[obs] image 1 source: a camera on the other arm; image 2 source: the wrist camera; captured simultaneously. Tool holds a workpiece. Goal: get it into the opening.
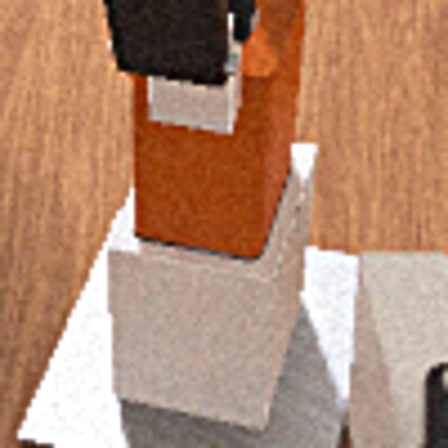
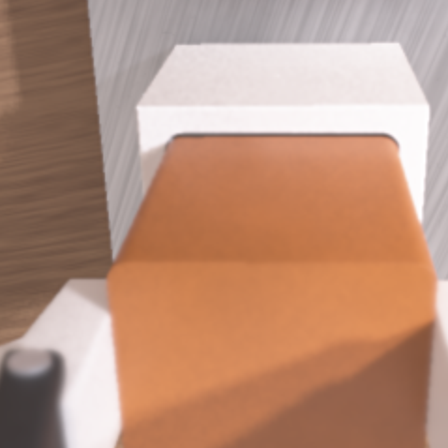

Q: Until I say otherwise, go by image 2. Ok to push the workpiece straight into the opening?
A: Yes. It's lined up and straight, so guide it straight in.
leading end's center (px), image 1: (216, 191)
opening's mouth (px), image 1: (215, 194)
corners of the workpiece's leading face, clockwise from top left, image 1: (176, 130), (295, 151), (259, 259), (131, 234)
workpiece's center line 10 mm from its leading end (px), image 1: (217, 160)
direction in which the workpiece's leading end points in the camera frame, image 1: [0.02, 0.71, 0.71]
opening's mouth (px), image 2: (282, 218)
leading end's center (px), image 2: (282, 221)
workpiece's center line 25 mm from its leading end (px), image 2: (278, 280)
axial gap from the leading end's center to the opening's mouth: 1.1 mm
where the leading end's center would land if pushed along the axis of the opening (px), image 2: (282, 218)
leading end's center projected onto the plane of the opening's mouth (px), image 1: (216, 195)
